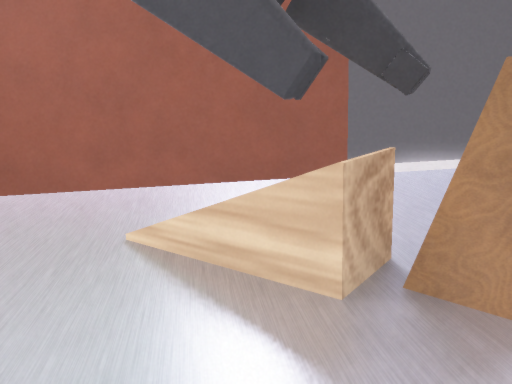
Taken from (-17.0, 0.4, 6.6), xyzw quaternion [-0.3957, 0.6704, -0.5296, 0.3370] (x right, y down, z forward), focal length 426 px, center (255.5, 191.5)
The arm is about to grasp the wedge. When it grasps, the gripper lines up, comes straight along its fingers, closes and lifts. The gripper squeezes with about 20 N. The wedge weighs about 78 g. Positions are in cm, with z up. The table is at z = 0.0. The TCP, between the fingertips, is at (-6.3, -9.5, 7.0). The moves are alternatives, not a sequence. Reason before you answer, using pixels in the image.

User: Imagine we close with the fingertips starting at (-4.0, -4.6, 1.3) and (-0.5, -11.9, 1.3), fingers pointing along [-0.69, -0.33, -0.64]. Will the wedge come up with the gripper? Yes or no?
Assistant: Open fingertips: (217, 258) and (328, 207)
Their height above the table: 1.3 cm
Way in: clear.
The fingers overlap it by 2.5 cm from their tips.
Width at the pads: 4.4 cm
Once gripped, the pads press on it head-on.
Weight: about 78 g
Center of mass: (276, 220)
The pads can hold that.
Answer: Yes

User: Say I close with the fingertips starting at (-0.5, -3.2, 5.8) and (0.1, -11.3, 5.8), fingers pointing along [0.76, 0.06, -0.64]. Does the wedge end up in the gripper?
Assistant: Open fingertips: (142, 125) and (311, 114)
Their height above the table: 5.8 cm
Way in: clear.
Between the pads: nothing. They close 2.4 cm to the side of it.
Answer: No
